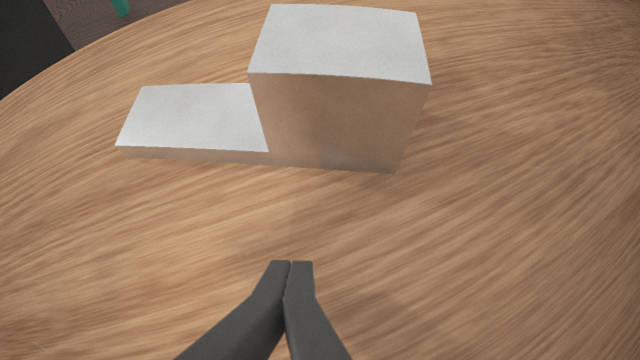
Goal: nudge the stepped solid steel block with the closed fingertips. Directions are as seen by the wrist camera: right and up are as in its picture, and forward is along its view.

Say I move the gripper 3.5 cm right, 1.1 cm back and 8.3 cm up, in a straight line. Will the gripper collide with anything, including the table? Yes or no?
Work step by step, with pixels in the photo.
Path of the gripper's tip: (291, 278) to (388, 55)
Height above the table: 1.5 cm to 6.1 cm
After 6.3 cm, a finger hits the stepped solid steel block at (377, 104).
Answer: Yes

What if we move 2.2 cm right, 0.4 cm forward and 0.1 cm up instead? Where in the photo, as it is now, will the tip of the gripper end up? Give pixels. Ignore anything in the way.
(347, 274)
